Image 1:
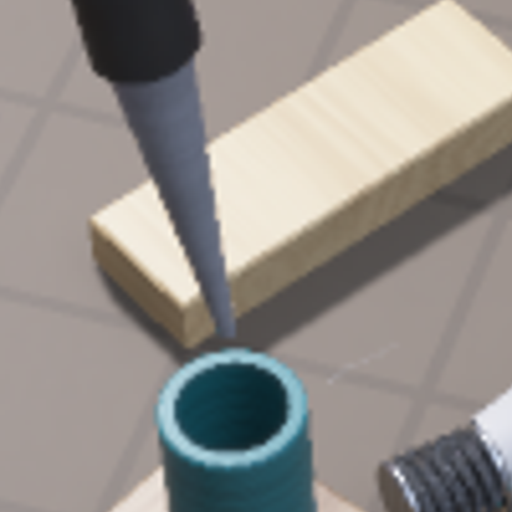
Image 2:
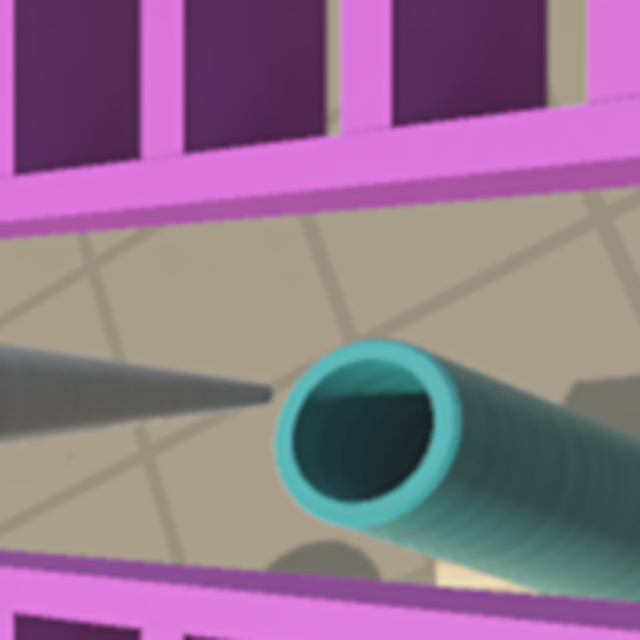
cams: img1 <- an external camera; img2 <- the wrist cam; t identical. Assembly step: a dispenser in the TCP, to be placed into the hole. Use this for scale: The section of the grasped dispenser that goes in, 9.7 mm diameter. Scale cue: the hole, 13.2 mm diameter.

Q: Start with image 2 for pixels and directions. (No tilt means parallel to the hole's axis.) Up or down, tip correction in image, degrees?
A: Down 13°

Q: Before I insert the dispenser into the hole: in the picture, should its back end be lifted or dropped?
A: Lifted
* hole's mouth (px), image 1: (232, 407)
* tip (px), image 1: (227, 332)
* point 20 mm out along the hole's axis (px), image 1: (220, 293)
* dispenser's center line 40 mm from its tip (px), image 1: (145, 48)
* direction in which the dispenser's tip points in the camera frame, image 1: [0.16, 0.79, 0.60]
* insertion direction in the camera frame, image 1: [0.00, 0.68, 0.73]
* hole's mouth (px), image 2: (360, 430)
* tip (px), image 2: (263, 394)
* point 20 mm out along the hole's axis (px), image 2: (213, 376)
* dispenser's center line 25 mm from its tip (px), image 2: (55, 394)
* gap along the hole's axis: 13 mm
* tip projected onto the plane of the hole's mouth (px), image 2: (357, 429)
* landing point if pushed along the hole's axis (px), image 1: (235, 406)
